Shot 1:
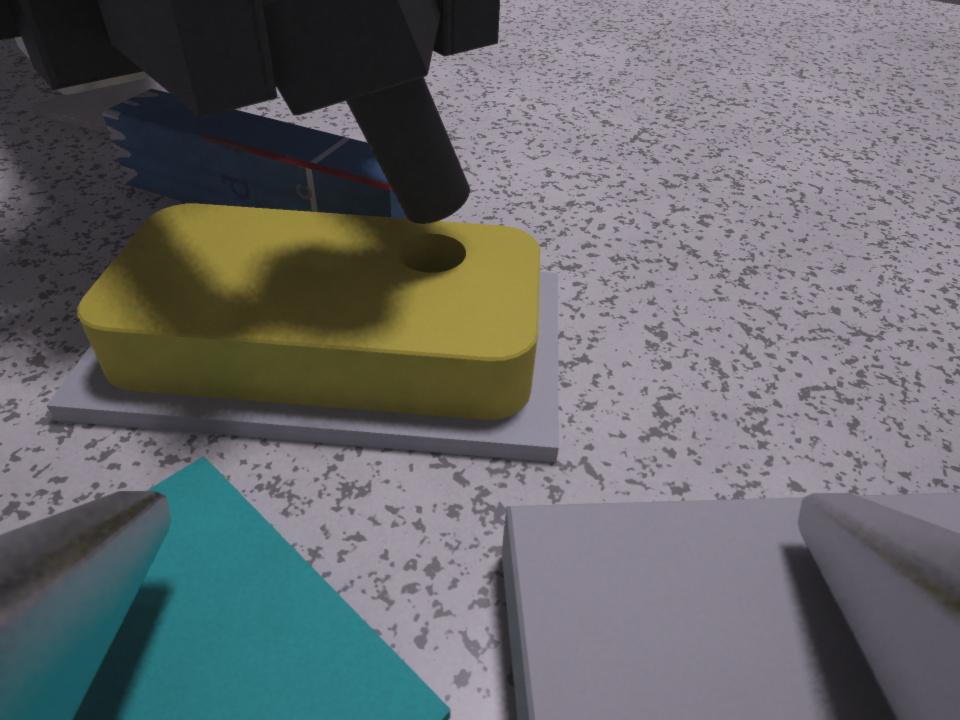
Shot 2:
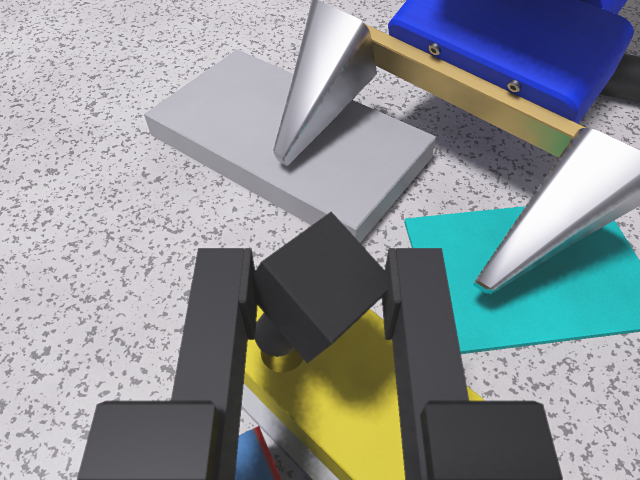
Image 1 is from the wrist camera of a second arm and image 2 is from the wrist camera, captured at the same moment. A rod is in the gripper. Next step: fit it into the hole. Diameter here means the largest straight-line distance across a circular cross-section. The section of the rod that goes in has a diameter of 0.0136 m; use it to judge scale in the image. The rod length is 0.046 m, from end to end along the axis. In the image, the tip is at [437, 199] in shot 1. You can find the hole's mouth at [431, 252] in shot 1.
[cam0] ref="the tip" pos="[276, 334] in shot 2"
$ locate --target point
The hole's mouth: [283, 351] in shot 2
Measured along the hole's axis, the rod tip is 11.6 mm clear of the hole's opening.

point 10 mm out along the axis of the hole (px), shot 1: [431, 209]
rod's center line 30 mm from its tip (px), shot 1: [369, 55]
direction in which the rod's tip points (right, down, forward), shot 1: [0.33, 0.61, 0.72]
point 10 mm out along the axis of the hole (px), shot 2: [281, 336]
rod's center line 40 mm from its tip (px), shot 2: [323, 282]
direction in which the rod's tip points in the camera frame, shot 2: [-0.34, 0.45, 0.82]
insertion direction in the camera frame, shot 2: [0.00, 0.61, 0.79]
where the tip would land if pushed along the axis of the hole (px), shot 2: [278, 351]
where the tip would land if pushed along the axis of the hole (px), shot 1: [437, 250]

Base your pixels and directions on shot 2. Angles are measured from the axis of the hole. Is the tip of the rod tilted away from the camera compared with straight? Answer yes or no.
yes

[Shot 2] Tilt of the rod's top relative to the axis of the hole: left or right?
right

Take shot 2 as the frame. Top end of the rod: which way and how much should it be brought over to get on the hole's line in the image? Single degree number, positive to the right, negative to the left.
-18°

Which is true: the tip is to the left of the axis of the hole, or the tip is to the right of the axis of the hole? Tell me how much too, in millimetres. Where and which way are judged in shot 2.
left, 1.4 mm

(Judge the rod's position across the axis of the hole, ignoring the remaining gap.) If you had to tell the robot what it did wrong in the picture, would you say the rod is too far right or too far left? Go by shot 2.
I'd say it's too far left.

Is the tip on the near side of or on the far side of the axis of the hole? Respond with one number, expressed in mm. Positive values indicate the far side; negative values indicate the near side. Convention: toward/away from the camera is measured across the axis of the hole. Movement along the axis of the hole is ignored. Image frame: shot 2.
0.3
